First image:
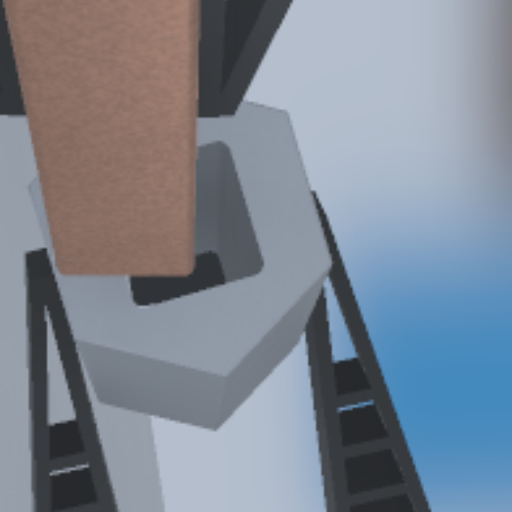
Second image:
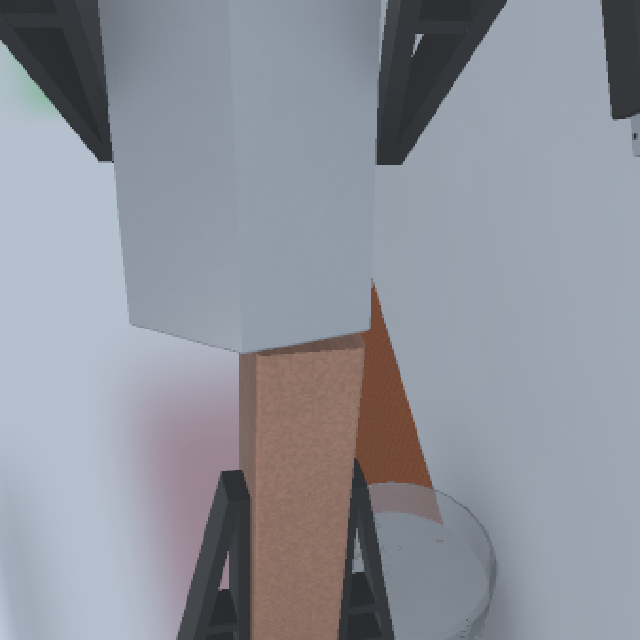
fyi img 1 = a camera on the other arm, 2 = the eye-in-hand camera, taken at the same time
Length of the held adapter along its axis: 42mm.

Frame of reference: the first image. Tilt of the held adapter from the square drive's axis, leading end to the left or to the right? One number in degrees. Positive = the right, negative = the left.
-1

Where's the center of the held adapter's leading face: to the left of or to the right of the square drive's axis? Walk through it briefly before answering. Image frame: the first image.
Leading end at (181, 224), square drive at (124, 211)
Gap along the axis ≈ 2.7 mm
Pushed straight on, it lands at (181, 211)
Its miss has a component of 56.3 px to the right
Scale that way ≈ 10.73 px/mm
Offset = 56.3 / 10.73 = 5.2 mm
Answer: right

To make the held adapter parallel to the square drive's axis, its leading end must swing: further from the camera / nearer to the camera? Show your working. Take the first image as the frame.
Leading end at (181, 224)
30 mm back along its center line: (181, 294)
If it were straight, that would be at (181, 341)
The difference has a component of 45.4 px further from the camera
At about 8.23 px/mm, that's 45.4 / 8.23 = 5.5 mm
Its back end leans asin(5.5 / 30) = 11° that way, so its leading end points nearer to the camera
Answer: further

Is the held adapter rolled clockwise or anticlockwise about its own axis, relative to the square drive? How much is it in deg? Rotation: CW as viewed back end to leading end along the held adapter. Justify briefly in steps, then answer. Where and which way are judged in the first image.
Across its leading end, its midline runs from (50, 262) to (310, 186)
Matched to the square drive, that would run from (44, 224) to (316, 224)
So it's rolled about 16° clockwise
Answer: 16 deg clockwise
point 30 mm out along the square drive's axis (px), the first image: (134, 332)
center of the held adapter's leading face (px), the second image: (256, 304)
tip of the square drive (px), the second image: (300, 322)
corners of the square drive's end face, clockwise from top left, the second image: (237, 298), (340, 291), (367, 348), (256, 356)
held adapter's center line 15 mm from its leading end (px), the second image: (252, 167)
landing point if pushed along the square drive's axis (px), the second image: (256, 325)
